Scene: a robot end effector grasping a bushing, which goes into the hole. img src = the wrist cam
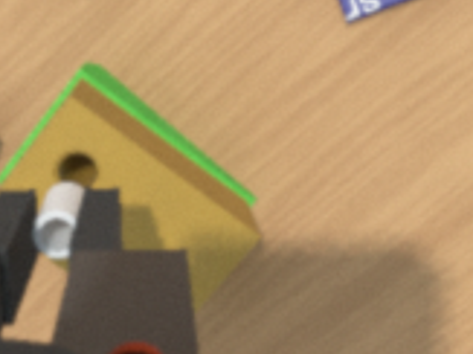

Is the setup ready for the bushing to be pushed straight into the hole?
Yes. It's lined up and straight, so slide it straight in.

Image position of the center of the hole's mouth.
[77, 173]

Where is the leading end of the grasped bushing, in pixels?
[67, 204]

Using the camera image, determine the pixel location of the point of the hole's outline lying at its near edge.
[83, 155]

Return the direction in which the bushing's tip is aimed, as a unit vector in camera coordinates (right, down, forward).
[0.00, -0.25, 0.97]

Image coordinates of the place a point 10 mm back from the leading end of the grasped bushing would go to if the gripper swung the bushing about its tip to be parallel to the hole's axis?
[61, 221]

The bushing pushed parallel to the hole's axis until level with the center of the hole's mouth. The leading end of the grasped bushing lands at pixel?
[77, 173]

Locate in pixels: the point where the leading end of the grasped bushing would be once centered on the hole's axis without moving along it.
[67, 203]
